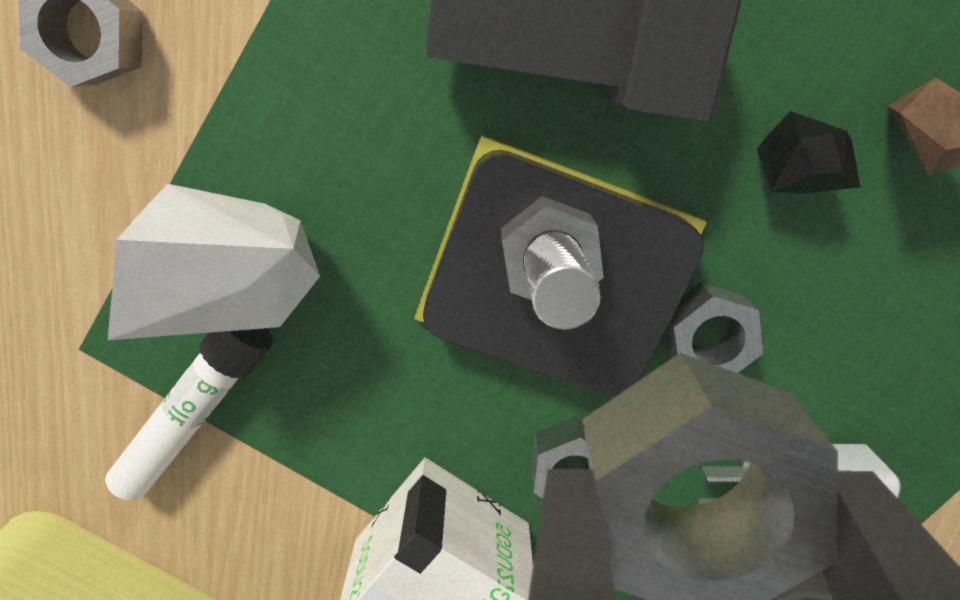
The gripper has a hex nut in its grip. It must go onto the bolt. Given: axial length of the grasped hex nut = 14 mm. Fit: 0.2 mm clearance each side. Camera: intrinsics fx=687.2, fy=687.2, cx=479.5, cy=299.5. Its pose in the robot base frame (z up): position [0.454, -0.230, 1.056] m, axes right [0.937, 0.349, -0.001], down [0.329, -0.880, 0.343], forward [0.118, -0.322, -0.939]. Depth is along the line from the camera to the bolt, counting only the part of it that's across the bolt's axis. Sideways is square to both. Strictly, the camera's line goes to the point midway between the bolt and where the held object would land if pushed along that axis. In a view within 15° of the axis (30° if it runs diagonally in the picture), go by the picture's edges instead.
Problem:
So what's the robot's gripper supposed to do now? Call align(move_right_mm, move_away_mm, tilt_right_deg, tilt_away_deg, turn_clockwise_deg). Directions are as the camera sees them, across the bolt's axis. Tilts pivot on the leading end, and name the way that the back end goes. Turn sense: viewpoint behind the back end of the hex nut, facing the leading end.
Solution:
align(-8.3, 0.5, 2, 0, 0)
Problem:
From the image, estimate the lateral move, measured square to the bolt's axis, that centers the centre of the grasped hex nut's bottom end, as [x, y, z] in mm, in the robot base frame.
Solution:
[-5.5, -6.2, 0.0]
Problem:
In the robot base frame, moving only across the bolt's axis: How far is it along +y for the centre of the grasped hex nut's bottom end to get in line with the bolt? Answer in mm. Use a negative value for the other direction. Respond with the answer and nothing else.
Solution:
-6.2
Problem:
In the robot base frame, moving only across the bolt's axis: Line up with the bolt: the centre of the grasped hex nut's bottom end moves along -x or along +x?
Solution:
-x
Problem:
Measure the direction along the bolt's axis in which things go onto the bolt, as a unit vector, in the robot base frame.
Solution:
[0.00, 0.00, -1.00]
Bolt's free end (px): (566, 298)
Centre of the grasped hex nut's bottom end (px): (687, 454)
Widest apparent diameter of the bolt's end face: 64 px
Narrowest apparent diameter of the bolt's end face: 59 px
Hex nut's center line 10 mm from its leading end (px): (709, 502)
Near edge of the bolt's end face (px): (554, 271)
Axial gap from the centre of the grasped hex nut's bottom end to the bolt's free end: 69.9 mm
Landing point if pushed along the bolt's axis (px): (600, 282)
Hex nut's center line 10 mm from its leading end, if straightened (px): (712, 502)
